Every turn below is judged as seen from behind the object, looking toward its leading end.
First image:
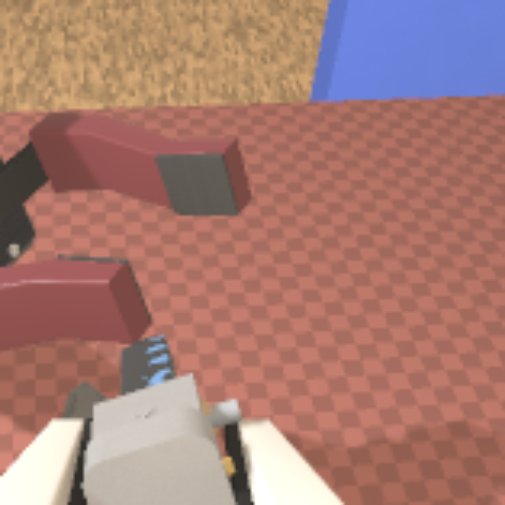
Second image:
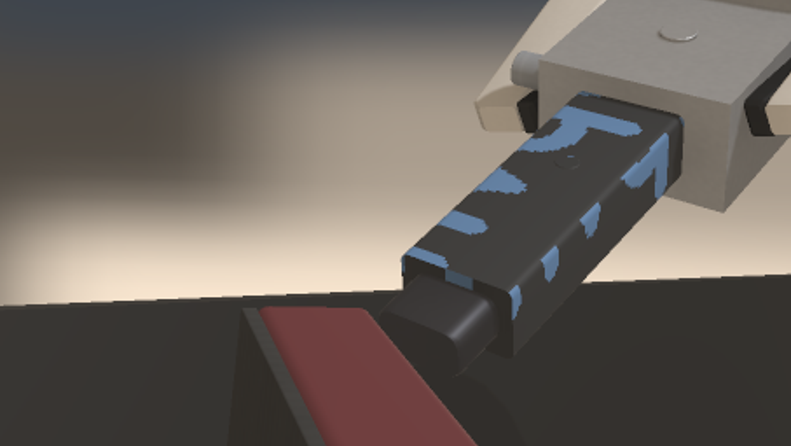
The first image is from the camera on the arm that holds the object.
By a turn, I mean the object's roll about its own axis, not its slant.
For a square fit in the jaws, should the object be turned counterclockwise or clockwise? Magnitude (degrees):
Clockwise, 18°

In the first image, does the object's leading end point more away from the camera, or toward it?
Away

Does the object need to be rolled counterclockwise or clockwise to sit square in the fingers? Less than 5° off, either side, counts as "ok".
Clockwise
